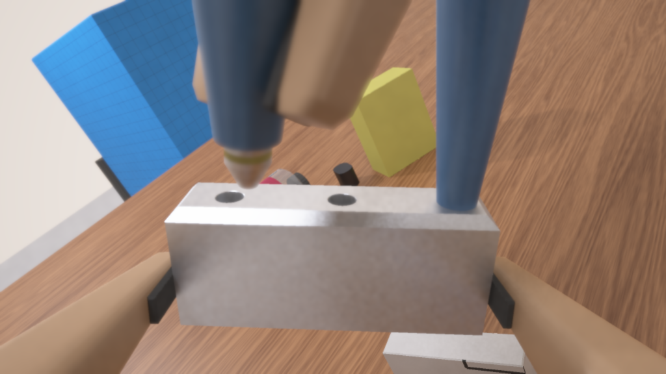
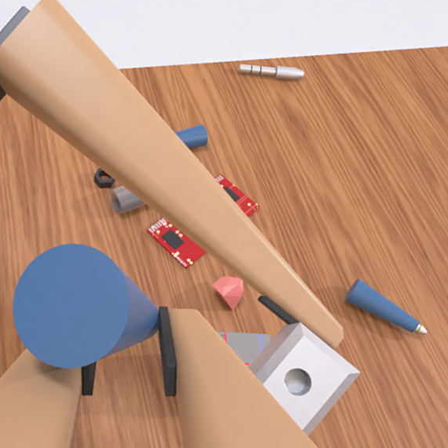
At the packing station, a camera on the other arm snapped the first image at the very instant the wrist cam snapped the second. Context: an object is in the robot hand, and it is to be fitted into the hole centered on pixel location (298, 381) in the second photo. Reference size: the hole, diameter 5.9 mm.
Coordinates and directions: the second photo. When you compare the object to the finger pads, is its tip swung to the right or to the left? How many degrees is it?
14 deg right
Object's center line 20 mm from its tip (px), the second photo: [123, 315]
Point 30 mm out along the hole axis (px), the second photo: [328, 393]
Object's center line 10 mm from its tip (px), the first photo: [247, 109]
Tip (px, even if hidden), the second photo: [147, 321]
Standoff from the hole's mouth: 17.3 mm
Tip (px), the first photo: [248, 184]
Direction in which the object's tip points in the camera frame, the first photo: [-0.09, 0.87, 0.49]
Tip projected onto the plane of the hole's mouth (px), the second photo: [153, 323]
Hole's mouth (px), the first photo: [229, 196]
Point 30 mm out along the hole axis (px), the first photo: [216, 47]

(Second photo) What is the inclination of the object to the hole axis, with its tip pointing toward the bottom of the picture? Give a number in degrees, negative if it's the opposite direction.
0

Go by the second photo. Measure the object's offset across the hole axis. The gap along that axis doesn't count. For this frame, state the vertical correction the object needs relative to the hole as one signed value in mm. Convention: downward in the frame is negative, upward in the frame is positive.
-13.2 mm
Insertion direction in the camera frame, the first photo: [-0.01, 0.92, 0.40]
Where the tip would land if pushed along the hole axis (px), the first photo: [256, 295]

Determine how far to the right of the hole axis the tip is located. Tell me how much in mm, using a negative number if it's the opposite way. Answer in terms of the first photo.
3.0

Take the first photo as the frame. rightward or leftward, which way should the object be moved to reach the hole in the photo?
leftward
